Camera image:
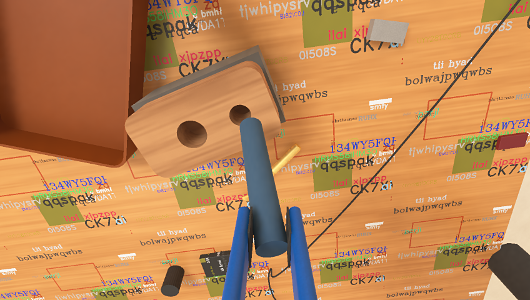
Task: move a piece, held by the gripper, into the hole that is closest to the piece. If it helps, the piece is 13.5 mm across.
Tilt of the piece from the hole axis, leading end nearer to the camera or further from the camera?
nearer
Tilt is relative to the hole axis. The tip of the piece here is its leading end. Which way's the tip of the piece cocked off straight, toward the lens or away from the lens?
Toward
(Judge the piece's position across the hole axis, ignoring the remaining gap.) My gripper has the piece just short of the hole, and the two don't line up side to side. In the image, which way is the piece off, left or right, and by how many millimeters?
Right, 7.4 mm
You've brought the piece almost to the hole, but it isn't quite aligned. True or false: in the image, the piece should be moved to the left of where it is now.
True
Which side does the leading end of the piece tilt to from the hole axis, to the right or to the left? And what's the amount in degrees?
left, 10°
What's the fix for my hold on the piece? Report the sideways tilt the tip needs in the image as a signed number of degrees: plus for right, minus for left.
10°
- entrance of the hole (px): [240, 115]
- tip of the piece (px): [250, 126]
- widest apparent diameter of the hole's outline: 22 px
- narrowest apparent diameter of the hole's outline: 21 px
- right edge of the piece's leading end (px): [261, 126]
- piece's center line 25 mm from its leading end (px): [255, 155]
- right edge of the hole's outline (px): [251, 116]
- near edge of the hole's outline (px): [241, 104]
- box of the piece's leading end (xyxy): [239, 117, 261, 135]
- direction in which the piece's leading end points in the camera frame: [-0.16, -0.69, 0.71]
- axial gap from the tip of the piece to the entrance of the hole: 19.7 mm
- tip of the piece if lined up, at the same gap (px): [238, 126]
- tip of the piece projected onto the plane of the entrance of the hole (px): [251, 115]
